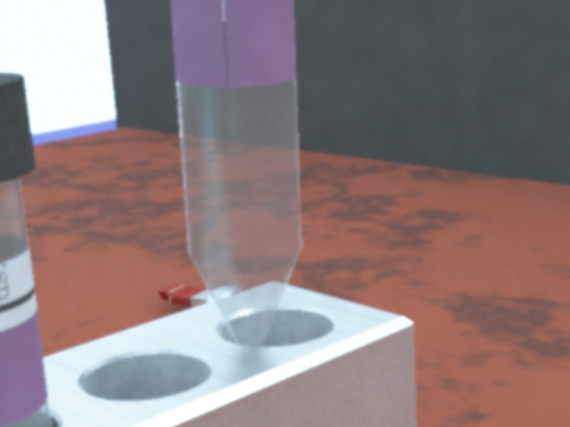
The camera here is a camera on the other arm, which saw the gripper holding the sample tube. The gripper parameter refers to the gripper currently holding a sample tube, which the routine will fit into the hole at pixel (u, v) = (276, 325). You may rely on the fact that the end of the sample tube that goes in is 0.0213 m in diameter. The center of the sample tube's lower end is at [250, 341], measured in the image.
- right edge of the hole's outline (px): [333, 320]
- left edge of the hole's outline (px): [219, 329]
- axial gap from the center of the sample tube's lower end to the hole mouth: 1.4 mm
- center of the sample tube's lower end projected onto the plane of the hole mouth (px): [250, 348]
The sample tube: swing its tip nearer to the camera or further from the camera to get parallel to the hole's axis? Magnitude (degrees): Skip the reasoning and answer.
3° nearer
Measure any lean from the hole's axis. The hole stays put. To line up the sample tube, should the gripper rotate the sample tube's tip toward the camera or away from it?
Rotate the tip 3° toward the camera.
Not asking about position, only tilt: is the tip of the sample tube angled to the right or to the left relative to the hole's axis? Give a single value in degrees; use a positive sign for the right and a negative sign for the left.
-1
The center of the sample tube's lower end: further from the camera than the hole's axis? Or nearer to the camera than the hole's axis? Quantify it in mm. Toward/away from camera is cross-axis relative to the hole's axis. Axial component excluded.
12.0 mm nearer
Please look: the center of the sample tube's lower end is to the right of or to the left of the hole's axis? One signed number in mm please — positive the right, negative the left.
-5.5
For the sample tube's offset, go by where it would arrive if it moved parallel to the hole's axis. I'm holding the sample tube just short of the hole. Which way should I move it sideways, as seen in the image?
Right.
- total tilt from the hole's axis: 3°
